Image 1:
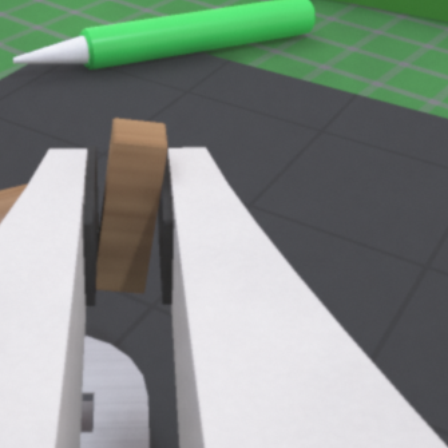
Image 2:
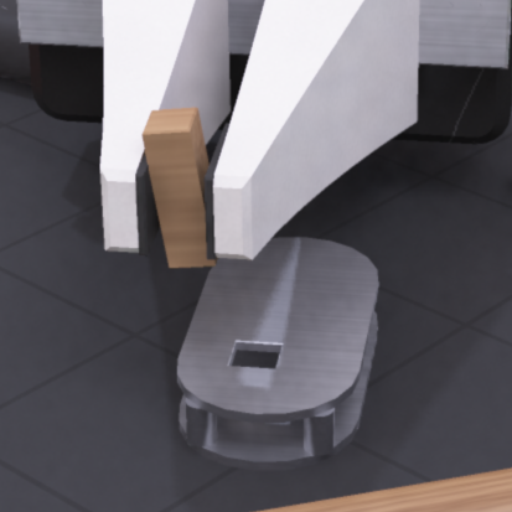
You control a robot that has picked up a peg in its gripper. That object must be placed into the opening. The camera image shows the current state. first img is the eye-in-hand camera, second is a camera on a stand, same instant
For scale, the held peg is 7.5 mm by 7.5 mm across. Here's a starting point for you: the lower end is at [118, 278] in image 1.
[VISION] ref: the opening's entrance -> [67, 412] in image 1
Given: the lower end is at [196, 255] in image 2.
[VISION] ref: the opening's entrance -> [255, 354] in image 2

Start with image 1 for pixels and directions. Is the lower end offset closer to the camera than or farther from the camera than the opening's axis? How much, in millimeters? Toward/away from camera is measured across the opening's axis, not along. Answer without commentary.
5 mm farther
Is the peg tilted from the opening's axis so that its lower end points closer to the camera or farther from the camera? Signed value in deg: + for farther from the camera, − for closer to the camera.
-3
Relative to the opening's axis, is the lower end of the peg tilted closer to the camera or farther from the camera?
Closer
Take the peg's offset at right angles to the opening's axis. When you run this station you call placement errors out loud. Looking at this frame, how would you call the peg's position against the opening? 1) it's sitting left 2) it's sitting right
2
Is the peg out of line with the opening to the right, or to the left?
right
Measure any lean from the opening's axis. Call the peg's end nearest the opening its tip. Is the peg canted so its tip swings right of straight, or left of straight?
Left
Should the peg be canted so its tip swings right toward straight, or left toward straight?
Right
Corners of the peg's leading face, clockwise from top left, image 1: [94, 261], [143, 266], [144, 295], [93, 290]
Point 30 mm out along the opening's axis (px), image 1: [59, 257]
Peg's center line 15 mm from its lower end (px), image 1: [131, 192]
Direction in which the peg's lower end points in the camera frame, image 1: [-0.14, 0.91, 0.39]
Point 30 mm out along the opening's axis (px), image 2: [252, 194]
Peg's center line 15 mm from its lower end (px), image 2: [180, 174]
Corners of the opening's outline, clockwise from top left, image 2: [236, 340], [282, 343], [275, 368], [228, 365]
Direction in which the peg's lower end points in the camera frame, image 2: [0.13, 0.84, 0.52]
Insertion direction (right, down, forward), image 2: [-0.01, 0.88, 0.48]
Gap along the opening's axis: 21 mm
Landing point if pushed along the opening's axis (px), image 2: [200, 369]
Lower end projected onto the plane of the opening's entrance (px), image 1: [120, 383]
